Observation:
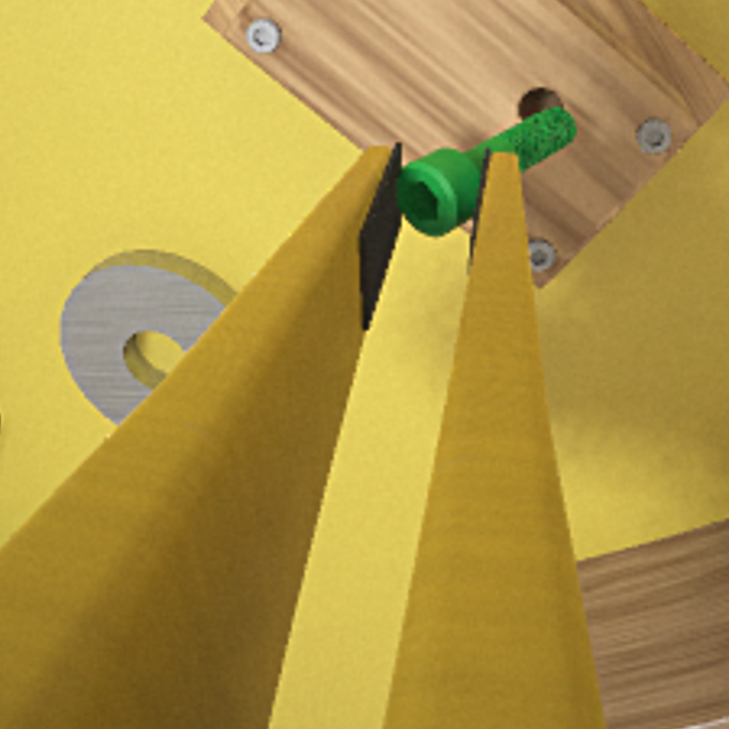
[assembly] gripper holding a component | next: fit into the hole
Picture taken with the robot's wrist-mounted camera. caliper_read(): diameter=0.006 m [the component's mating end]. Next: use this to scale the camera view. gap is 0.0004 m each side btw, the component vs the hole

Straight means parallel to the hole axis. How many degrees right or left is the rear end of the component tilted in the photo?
34° left.
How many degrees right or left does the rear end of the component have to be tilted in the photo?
34° right.
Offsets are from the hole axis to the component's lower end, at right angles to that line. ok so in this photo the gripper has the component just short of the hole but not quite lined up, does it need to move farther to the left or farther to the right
farther to the left
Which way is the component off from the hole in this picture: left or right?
right
